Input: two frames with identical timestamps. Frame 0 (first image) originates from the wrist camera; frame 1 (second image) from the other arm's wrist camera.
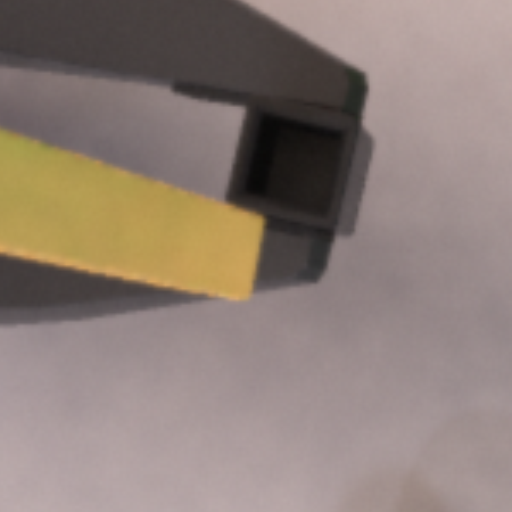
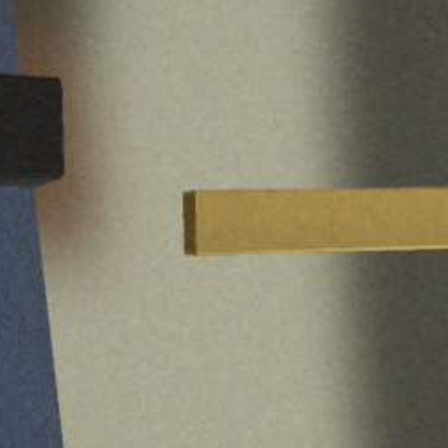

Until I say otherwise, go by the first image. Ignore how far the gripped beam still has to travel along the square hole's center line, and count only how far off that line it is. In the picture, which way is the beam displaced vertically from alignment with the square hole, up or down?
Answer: Down
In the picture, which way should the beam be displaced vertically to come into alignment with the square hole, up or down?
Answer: Up
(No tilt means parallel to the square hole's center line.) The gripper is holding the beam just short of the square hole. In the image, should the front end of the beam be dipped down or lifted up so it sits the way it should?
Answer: up
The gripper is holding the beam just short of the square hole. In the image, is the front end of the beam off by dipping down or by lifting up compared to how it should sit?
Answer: down
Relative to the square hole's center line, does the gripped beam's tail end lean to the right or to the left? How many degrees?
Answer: Left, 12 degrees
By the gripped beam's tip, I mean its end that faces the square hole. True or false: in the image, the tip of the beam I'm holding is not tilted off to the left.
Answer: True
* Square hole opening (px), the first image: (292, 161)
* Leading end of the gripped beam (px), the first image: (216, 251)
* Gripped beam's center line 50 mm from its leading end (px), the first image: (17, 198)
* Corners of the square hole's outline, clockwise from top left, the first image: (261, 110), (342, 130), (323, 211), (242, 191)
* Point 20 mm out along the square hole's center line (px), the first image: (272, 146)
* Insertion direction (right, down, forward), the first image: [-0.01, -0.06, 1.00]
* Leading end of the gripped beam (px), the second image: (189, 223)
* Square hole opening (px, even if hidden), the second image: (49, 134)
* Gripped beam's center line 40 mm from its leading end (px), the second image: (426, 218)
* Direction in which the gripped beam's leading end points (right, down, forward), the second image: [-0.95, 0.03, -0.30]
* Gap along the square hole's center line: 20.6 mm
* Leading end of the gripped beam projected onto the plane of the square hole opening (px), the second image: (58, 222)
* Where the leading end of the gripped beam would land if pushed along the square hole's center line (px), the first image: (242, 257)
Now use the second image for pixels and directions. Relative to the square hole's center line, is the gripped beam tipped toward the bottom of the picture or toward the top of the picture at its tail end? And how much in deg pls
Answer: Up, 2 degrees
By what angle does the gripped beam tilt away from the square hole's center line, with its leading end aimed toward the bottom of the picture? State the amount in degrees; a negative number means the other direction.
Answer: +2
